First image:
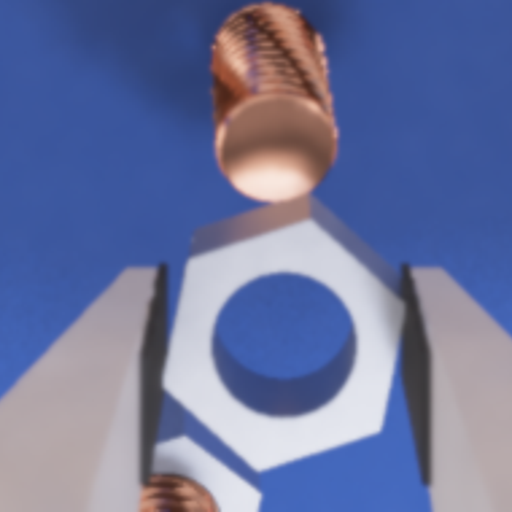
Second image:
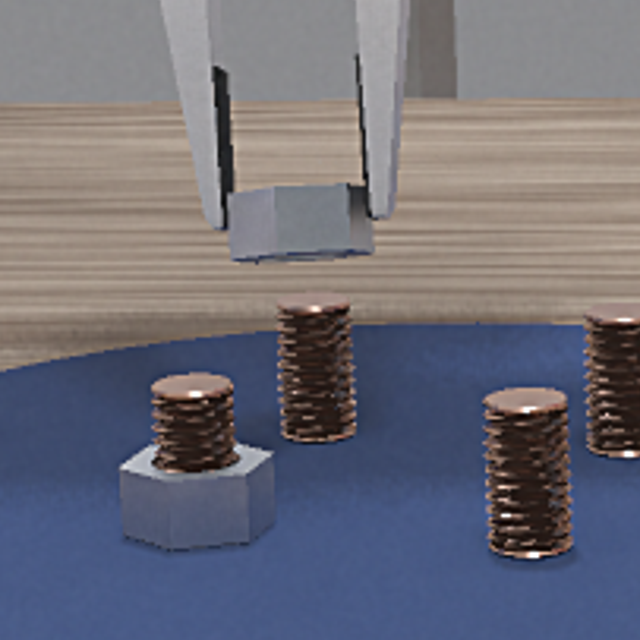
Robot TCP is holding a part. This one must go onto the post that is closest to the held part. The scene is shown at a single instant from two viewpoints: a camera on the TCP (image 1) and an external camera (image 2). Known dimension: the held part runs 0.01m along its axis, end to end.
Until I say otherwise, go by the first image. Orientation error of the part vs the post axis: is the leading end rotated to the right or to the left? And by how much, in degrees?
1° right
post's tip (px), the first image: (277, 149)
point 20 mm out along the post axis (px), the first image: (289, 263)
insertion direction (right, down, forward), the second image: [0.05, 0.98, 0.22]
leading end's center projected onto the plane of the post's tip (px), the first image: (278, 255)
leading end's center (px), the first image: (283, 308)
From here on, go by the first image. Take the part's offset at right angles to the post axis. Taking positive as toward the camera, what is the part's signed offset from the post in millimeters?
-11.3 mm
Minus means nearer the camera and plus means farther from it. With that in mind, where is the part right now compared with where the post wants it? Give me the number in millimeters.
+11.3 mm
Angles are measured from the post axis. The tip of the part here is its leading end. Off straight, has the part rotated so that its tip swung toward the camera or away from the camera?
Away from the camera
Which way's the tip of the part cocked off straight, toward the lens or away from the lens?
Away
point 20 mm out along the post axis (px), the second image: (306, 172)
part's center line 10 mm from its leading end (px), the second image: (298, 191)
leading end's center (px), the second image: (302, 258)
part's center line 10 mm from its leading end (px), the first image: (284, 344)
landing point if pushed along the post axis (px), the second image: (305, 317)
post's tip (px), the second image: (312, 299)
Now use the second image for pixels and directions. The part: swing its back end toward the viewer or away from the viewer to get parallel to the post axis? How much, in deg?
16° toward
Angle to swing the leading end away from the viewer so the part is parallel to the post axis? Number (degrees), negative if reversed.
16
